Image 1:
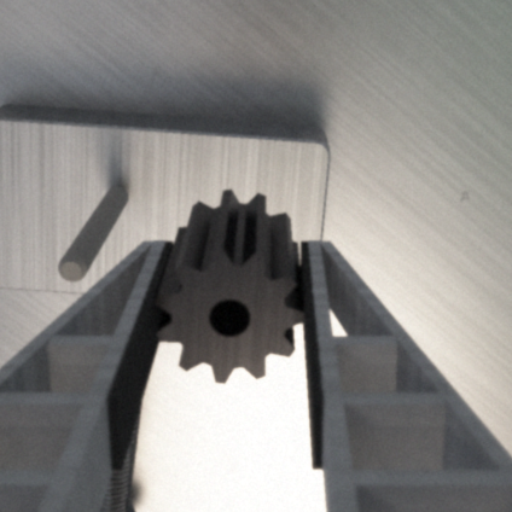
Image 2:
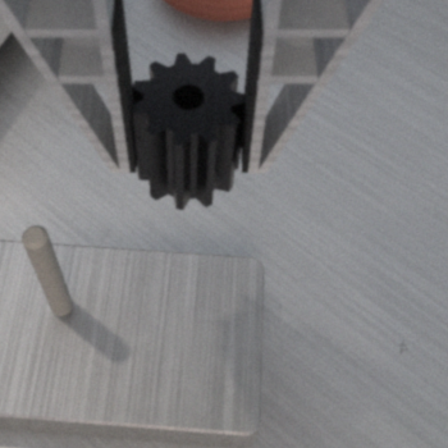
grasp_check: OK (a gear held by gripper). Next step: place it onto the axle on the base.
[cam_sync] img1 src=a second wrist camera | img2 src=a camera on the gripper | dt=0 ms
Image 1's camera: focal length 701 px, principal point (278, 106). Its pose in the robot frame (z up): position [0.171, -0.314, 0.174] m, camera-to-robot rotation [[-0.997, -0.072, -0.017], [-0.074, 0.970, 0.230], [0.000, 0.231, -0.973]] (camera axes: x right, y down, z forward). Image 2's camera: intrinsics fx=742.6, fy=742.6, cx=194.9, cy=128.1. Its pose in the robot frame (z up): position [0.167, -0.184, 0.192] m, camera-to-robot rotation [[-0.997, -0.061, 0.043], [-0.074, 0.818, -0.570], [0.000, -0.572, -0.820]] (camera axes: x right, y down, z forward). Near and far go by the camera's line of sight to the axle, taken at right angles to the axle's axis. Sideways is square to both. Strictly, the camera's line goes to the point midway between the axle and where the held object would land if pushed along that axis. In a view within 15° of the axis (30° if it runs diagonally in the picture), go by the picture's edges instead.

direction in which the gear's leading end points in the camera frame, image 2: [-0.01, 0.57, 0.82]
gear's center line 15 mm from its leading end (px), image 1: (232, 290)
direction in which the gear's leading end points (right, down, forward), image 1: [-0.01, -0.23, 0.97]
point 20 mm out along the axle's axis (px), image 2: (14, 185)
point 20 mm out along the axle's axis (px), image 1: (34, 328)
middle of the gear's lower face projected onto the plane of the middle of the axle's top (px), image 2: (188, 193)
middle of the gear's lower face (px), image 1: (236, 246)

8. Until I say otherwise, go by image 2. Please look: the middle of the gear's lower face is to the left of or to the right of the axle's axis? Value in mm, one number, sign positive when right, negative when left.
33.1
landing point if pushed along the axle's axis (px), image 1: (240, 220)
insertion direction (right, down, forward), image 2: [0.00, 0.57, 0.82]
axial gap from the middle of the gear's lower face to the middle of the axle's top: 11.2 mm
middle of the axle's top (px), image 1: (71, 270)
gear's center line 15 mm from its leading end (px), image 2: (188, 122)

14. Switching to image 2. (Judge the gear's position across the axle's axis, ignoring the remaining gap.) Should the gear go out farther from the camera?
No

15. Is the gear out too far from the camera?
Yes
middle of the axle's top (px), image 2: (34, 235)
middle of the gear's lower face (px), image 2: (187, 165)

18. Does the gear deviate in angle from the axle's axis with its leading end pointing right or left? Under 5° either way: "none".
none

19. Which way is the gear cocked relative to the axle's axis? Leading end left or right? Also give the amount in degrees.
left, 1°
